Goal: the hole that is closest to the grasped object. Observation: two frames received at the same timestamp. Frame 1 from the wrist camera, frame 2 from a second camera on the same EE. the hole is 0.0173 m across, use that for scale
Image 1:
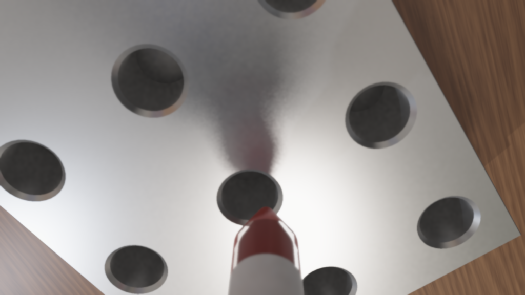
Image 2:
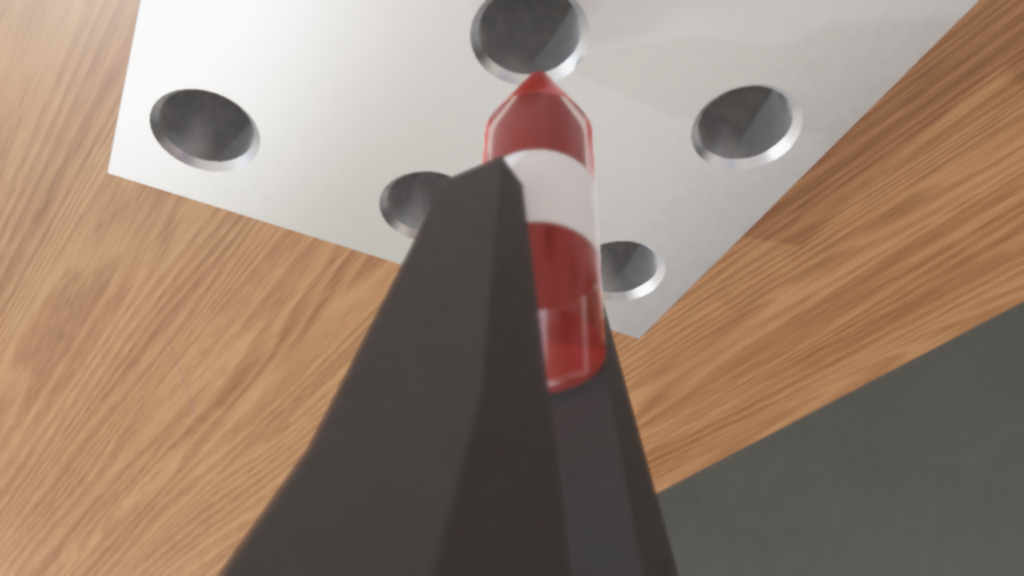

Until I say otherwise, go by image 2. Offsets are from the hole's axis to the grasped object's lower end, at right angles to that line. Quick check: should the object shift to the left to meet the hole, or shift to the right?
It should shift to the left.

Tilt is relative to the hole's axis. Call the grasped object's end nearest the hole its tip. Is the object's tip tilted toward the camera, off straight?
No.

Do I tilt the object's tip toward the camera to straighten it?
Yes.

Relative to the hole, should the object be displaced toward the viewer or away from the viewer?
Toward the viewer
